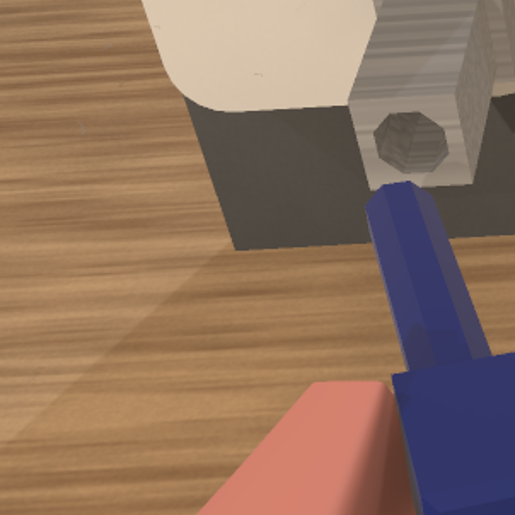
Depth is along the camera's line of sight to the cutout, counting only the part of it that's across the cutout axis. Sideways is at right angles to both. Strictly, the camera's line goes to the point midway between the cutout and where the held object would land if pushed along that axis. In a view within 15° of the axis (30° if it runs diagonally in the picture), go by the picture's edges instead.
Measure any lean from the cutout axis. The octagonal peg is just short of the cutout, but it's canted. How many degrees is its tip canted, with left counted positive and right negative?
+12°

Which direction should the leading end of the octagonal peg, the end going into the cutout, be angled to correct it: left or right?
right

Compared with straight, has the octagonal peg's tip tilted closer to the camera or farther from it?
Farther from the camera.

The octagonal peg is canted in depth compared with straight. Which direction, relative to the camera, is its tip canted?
Away from the camera

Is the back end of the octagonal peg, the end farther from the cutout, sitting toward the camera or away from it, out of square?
Toward the camera

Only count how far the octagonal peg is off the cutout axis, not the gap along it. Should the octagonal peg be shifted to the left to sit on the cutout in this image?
Yes

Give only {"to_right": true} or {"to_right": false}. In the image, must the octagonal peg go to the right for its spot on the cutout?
{"to_right": false}

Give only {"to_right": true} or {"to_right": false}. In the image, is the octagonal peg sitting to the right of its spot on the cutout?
{"to_right": true}
